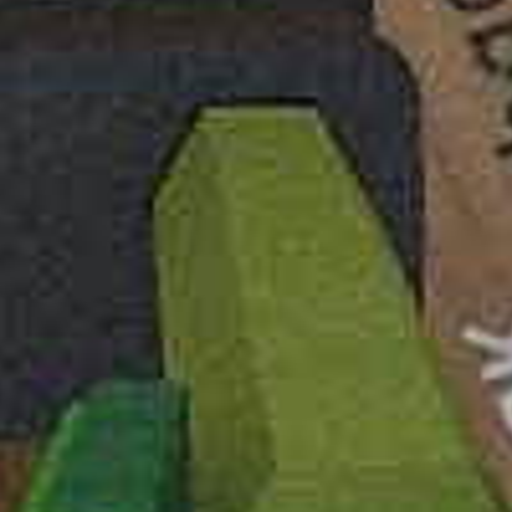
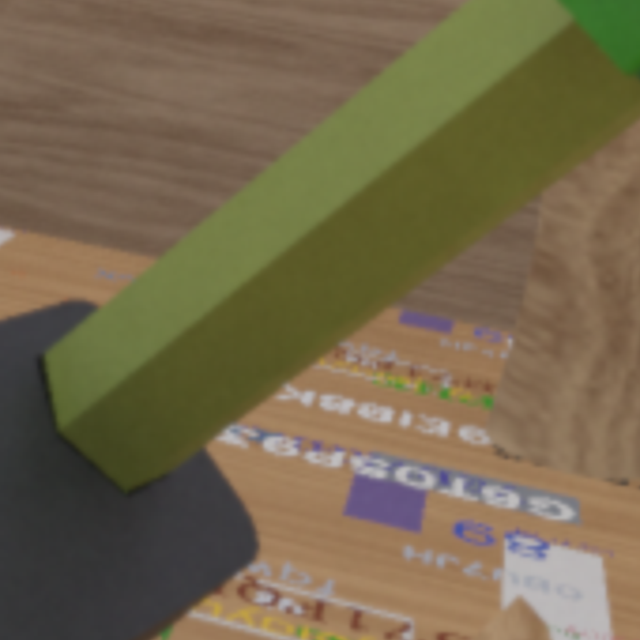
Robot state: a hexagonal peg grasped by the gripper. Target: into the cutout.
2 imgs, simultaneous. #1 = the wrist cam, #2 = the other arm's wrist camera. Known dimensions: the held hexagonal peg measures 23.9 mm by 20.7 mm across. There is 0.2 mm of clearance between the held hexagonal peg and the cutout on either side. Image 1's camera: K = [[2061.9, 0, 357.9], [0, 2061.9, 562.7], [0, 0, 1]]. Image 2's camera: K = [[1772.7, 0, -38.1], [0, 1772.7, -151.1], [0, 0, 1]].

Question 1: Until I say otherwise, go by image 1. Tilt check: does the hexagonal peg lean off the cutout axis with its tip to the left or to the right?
Right
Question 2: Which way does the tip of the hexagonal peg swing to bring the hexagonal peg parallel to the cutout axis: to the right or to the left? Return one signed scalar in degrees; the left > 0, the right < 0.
3
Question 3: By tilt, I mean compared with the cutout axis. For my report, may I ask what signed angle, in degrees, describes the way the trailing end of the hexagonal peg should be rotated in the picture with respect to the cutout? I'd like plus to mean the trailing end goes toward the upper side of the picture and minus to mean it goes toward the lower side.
+3°
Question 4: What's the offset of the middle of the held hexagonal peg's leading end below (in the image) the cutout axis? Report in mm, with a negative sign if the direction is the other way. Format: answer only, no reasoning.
0.0
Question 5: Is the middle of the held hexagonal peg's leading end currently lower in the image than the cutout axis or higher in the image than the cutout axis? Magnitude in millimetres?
0.0 mm
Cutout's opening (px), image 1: (259, 199)
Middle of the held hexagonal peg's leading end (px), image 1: (260, 201)
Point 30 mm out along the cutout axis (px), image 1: (296, 261)
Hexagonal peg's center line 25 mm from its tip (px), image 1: (277, 263)
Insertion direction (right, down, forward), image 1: [-0.17, -0.37, 0.92]
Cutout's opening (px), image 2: (103, 416)
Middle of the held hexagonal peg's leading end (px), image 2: (108, 412)
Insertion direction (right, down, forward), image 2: [-0.63, 0.68, 0.37]
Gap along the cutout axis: 1.0 mm
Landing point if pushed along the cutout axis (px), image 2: (103, 416)
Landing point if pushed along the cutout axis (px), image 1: (259, 199)
